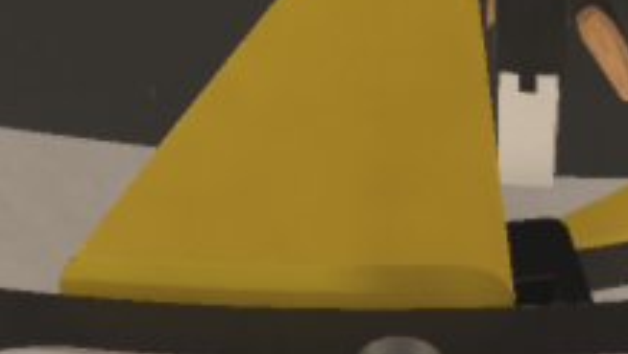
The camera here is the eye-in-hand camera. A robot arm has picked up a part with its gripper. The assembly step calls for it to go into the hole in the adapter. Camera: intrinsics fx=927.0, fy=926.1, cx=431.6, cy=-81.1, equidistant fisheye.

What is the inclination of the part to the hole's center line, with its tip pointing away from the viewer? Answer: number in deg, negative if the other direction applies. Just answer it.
-4
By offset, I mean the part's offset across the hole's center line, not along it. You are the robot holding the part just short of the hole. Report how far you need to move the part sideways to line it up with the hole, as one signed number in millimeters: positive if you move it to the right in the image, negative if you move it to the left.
+1.7 mm
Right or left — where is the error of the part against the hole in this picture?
Left
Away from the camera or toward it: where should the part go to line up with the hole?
Toward it
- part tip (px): (527,172)
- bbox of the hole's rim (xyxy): [502, 276, 561, 316]
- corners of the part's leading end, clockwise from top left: (504,157), (554,160), (550,187), (499,184)
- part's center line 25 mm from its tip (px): (531,34)
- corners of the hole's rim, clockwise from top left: (502,281), (551,276), (561,310), (510,316)
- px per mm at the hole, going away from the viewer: 3.9
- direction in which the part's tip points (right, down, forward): [0.02, 0.95, 0.30]
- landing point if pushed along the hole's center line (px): (522,282)
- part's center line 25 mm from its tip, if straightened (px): (532,39)
